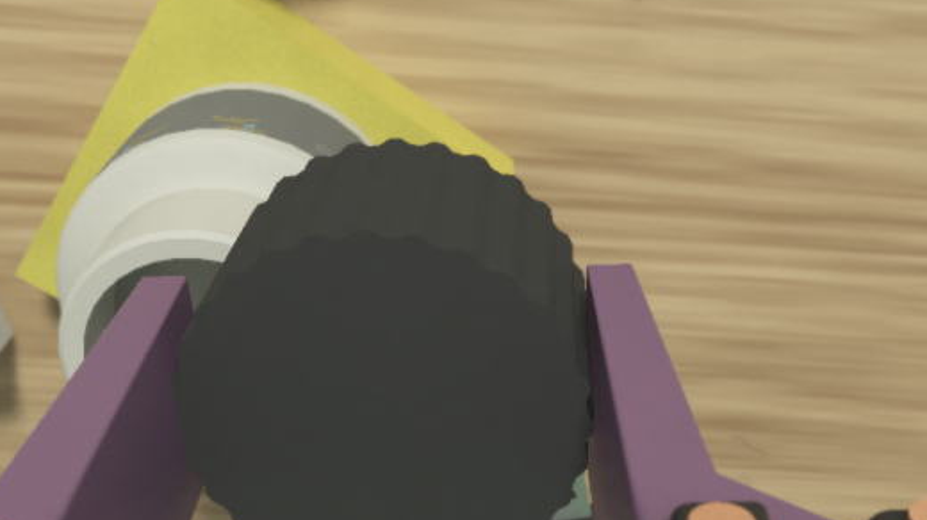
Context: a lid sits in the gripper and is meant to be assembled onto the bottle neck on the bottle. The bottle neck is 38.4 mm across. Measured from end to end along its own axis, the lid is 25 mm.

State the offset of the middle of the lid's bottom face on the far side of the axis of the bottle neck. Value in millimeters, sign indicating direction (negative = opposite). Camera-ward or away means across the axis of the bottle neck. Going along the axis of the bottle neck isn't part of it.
-19.5
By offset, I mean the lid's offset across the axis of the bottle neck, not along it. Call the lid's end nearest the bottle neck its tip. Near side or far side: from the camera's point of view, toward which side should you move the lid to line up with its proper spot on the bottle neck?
Far side
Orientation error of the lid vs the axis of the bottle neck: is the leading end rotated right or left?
Right
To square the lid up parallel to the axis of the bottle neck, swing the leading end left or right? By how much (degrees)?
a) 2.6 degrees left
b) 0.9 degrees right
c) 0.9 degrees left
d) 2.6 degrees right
a
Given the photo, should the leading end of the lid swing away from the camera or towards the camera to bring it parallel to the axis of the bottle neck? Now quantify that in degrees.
Away, 2.2 degrees
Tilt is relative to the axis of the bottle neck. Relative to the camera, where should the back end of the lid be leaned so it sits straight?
Toward the camera
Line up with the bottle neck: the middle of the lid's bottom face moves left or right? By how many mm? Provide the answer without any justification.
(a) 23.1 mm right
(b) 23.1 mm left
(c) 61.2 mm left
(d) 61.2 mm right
b
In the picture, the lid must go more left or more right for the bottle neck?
More left
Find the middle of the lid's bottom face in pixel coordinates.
(407, 311)
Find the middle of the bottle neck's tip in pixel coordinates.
(202, 366)
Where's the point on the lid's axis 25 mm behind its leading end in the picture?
(381, 423)
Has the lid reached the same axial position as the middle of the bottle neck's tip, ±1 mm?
No
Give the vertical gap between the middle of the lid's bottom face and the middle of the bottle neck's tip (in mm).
6.0 mm
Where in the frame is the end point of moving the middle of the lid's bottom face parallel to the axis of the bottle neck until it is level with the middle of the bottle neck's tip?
(410, 290)
